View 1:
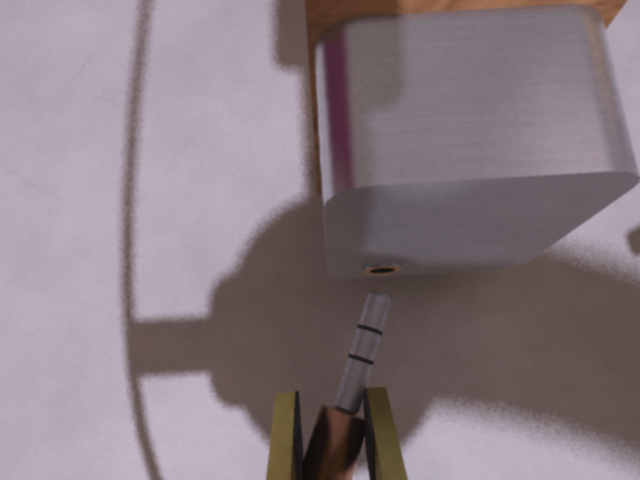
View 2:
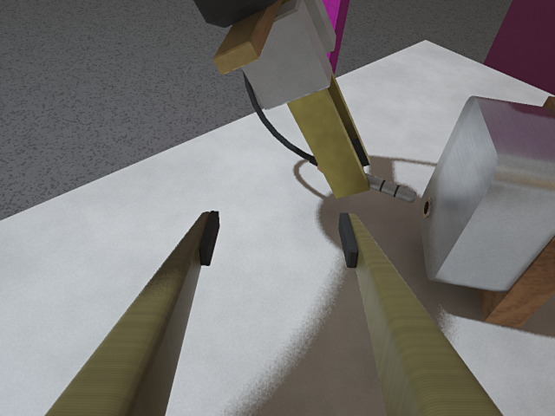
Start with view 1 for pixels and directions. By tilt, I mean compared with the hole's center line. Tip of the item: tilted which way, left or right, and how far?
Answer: 22° to the right
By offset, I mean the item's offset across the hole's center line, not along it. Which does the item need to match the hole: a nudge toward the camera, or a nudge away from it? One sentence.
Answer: It needs a nudge away from the camera.
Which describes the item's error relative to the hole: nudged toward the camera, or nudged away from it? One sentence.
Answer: It's nudged toward the camera.
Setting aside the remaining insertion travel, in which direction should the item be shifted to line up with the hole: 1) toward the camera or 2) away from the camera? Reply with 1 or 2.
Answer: 2
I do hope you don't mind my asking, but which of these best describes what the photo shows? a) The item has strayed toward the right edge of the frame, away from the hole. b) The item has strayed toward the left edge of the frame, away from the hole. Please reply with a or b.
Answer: b
